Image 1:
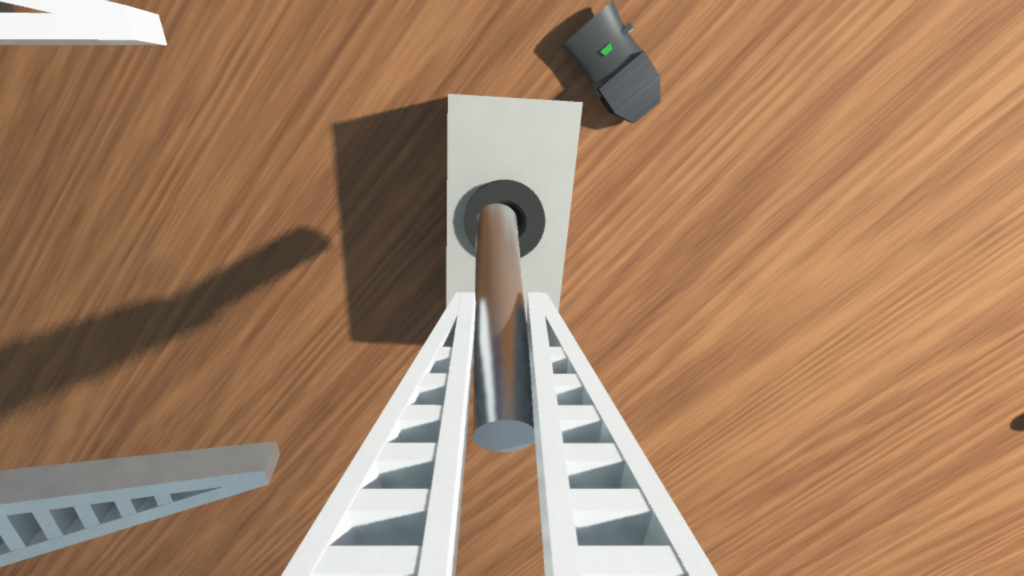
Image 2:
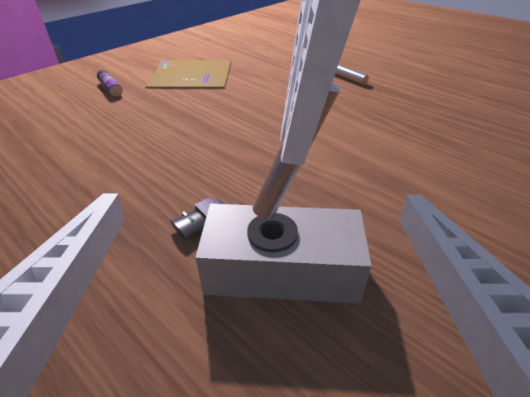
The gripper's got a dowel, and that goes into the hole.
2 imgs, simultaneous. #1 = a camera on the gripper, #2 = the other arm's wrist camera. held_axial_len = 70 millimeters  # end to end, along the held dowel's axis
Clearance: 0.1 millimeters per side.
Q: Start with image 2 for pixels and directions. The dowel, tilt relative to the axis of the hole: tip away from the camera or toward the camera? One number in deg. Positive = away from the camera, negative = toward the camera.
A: -2
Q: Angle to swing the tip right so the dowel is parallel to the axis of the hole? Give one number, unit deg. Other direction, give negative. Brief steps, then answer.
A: Tip at (263, 210)
20 mm back along its center line: (278, 181)
If it were straight, that would be at (263, 179)
The difference has a component of 15.1 px right
At about 2.13 px/mm, that's 15.1 / 2.13 = 7.1 mm
Its tail end leans asin(7.1 / 20) = 21° that way, so its tip points left
Answer: +21
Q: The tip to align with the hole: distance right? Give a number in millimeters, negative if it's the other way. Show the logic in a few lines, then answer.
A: Tip at (263, 210), hole at (272, 229)
Gap along the axis ≈ 16.2 mm
Pushed straight in, it lands at (263, 233)
Its miss has a component of 8.6 px left
Scale that way ≈ 1.86 px/mm
Offset = 8.6 / 1.86 = 4.6 mm
Answer: +4.6
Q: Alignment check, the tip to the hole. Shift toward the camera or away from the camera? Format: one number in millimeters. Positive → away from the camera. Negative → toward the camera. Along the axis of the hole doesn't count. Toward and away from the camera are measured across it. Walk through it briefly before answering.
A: Image 2: tip at (263, 210), hole at (272, 229)
Image 1: tip at (496, 220), hole at (504, 222)
Let g be the gap along the axis, d the offset away from image 2's camera, and s the offset to the right in image 2
s ≈ -4.6 mm
In image 2 it looks 9.4 mm out along the axis: 0.7 g + 0.72 d + 0.01 s = 9.4
In image 1 it looks -2.4 mm across the axis (right is positive): 1.0 d - 0.02 s = -2.4
Solving: g = 16.1 mm, d = -2.5 mm
Answer: +2.5
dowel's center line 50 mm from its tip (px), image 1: (501, 352)
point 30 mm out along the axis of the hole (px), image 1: (505, 250)
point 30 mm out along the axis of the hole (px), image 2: (273, 186)
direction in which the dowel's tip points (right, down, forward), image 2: [-0.35, 0.73, 0.59]
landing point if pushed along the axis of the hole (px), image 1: (496, 208)
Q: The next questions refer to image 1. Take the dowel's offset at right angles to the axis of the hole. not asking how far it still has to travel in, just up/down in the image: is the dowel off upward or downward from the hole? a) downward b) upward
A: b
